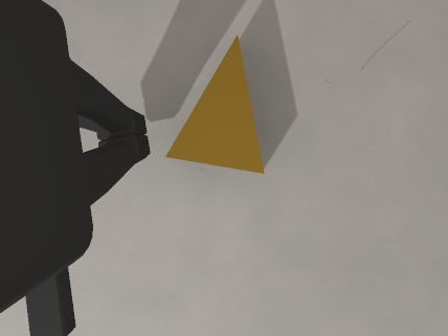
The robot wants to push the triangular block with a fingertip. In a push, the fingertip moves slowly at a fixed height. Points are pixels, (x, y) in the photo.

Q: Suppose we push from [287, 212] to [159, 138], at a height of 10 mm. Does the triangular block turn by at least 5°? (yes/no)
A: yes
